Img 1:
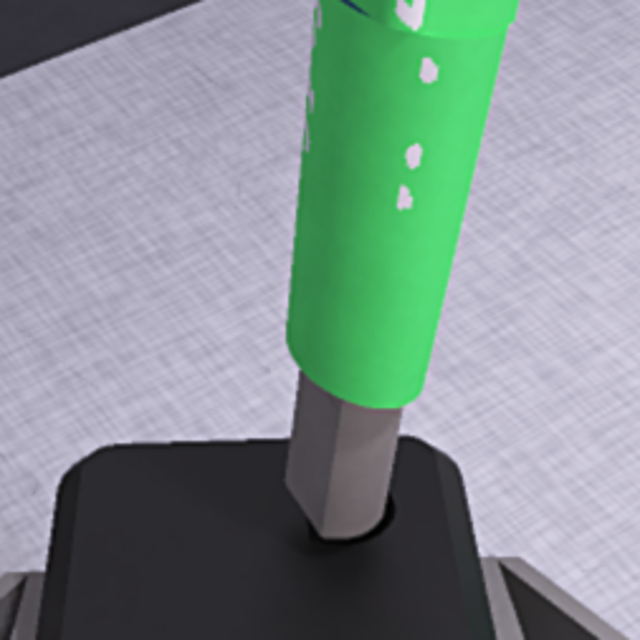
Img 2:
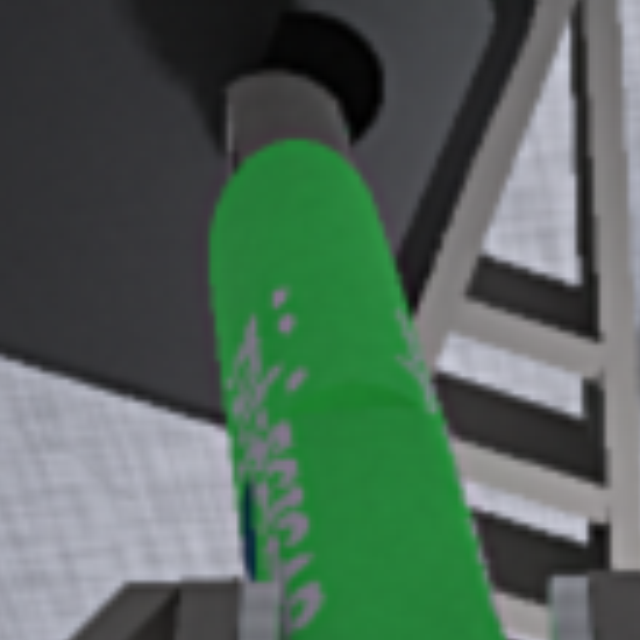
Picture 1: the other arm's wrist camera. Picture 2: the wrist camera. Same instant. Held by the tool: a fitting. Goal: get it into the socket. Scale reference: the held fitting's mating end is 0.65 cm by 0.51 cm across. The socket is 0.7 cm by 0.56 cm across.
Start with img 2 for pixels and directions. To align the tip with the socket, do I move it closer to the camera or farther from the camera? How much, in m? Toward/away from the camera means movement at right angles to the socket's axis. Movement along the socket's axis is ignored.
Closer, 0.0016 m
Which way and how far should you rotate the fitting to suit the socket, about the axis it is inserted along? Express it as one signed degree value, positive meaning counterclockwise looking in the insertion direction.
-22°
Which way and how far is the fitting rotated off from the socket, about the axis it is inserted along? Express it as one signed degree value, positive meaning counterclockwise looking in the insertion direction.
+22°
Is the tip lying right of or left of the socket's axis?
Left
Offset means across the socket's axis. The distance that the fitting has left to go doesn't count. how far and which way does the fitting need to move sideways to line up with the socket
1.3 mm right
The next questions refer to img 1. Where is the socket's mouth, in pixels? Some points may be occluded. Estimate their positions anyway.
(339, 508)
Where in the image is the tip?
(330, 505)
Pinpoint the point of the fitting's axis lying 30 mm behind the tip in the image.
(409, 5)
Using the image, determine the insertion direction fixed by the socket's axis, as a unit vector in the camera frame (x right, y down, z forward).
[0.03, 0.74, 0.67]
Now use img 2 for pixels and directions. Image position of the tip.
(270, 139)
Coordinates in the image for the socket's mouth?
(304, 86)
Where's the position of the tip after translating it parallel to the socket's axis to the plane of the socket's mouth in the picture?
(271, 119)
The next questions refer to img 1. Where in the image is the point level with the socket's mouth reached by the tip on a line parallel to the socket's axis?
(329, 529)
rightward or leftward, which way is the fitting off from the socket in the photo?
leftward
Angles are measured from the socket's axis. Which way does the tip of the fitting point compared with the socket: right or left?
Left
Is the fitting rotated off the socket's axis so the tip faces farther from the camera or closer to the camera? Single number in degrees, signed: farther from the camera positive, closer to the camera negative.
-2
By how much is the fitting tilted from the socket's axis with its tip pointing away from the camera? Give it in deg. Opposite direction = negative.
-2
